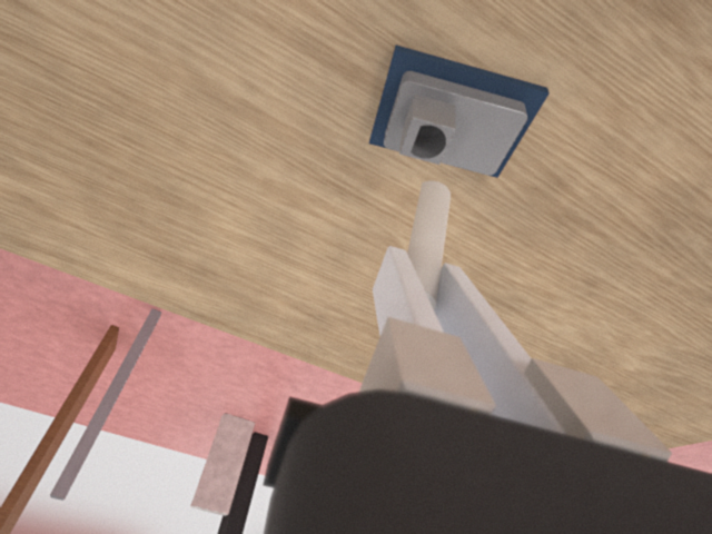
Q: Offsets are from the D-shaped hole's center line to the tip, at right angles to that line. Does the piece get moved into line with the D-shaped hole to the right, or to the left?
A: left
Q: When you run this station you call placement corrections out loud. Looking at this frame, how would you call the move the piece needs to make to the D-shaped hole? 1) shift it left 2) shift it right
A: 1
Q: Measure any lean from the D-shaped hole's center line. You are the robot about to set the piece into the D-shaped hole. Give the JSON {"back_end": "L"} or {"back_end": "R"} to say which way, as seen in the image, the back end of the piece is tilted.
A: {"back_end": "L"}
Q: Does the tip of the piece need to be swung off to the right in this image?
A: No.
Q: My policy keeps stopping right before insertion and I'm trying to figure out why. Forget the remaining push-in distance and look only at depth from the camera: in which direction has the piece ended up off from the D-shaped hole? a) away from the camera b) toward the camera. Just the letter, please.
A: a
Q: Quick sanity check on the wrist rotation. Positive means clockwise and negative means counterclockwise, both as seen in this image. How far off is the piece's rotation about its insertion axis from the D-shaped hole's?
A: -18°
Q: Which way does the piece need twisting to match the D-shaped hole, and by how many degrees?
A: Clockwise, 18°
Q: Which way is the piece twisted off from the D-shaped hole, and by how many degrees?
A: Counterclockwise, 18°
